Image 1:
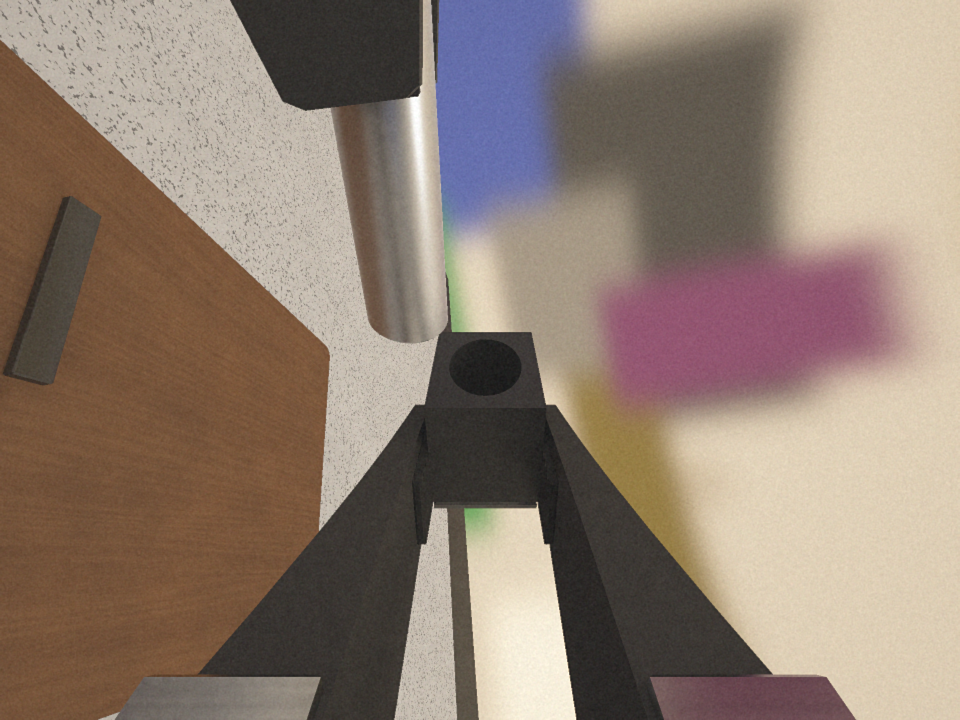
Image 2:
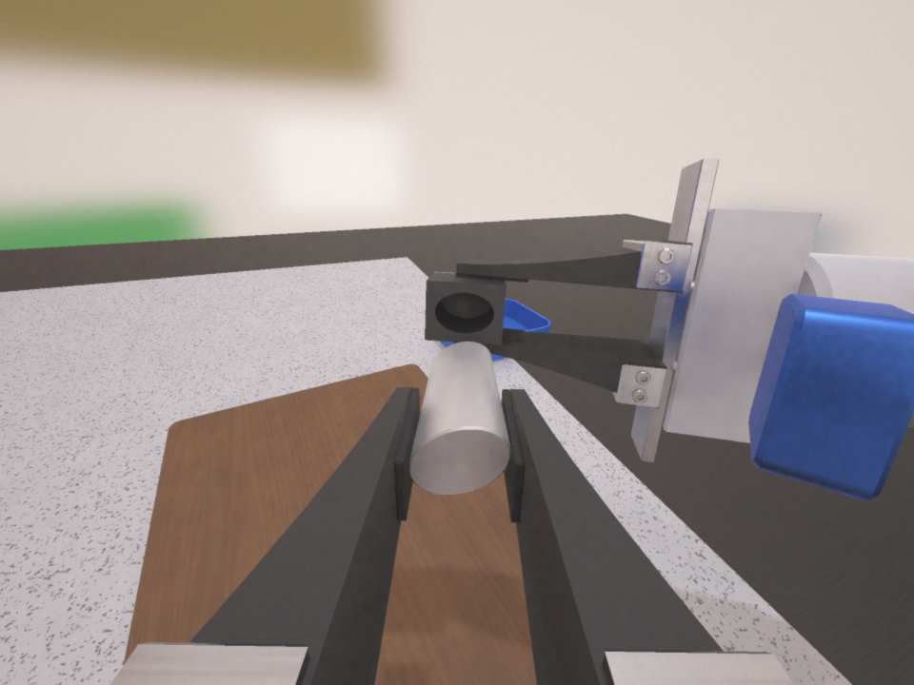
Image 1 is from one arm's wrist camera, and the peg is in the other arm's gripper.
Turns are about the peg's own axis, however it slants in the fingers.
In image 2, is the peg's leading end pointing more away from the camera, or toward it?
away
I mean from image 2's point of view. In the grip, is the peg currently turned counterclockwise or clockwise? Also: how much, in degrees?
counterclockwise, 20.7°
